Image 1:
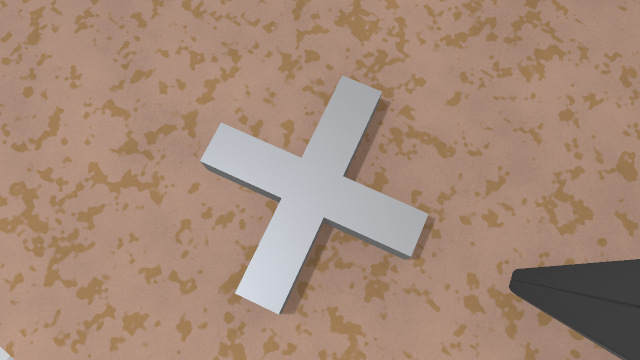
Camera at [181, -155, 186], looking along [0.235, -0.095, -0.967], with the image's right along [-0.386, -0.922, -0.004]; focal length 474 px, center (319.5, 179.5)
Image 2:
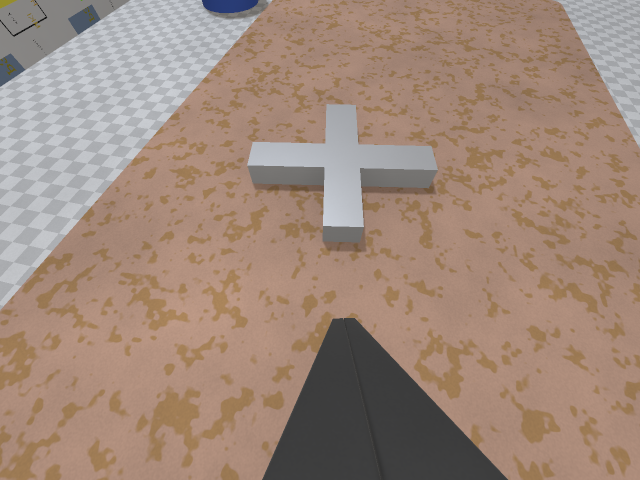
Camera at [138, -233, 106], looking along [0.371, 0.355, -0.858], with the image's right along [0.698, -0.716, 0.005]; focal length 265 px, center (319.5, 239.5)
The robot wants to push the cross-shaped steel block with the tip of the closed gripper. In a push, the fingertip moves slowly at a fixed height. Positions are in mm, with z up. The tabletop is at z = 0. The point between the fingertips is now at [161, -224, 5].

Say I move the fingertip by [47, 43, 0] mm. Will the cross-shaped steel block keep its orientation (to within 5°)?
Yes.

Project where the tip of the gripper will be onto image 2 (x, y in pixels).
[341, 192]

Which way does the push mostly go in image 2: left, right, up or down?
up

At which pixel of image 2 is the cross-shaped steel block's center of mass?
[341, 165]

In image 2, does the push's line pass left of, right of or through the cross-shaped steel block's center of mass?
Through it

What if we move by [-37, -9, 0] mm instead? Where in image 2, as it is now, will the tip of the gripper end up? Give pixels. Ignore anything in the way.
[286, 433]
